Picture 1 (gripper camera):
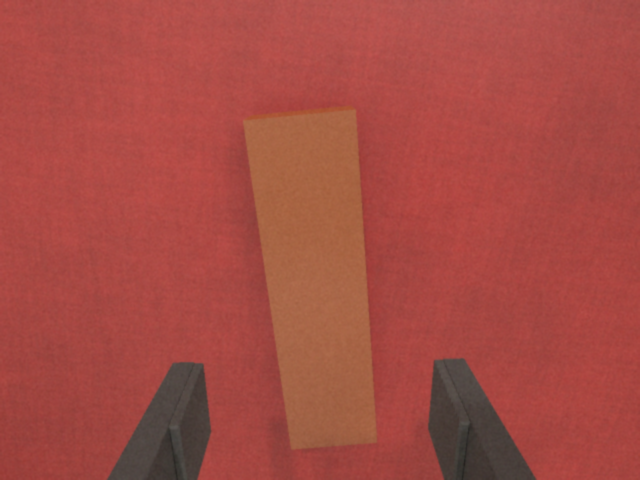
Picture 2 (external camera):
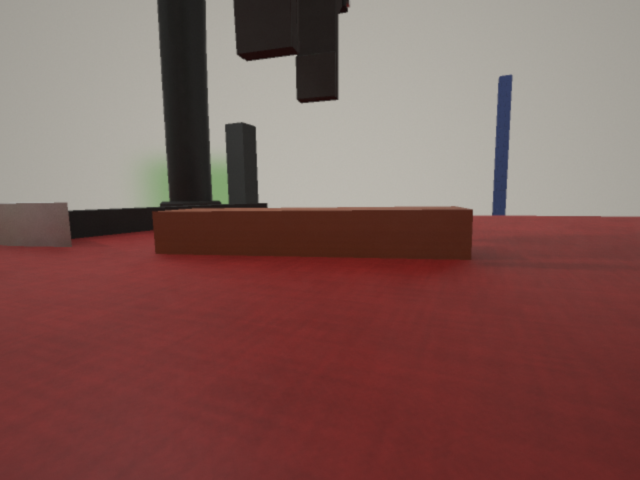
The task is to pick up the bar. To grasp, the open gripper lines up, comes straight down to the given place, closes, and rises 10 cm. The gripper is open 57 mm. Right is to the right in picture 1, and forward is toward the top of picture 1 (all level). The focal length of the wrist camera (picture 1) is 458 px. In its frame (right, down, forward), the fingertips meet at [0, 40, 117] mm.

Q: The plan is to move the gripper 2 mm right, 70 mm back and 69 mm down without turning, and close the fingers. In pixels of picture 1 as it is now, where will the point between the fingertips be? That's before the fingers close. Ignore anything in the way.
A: [322, 422]

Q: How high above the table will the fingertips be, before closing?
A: 8 mm

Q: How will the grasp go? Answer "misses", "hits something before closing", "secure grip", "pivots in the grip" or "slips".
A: secure grip
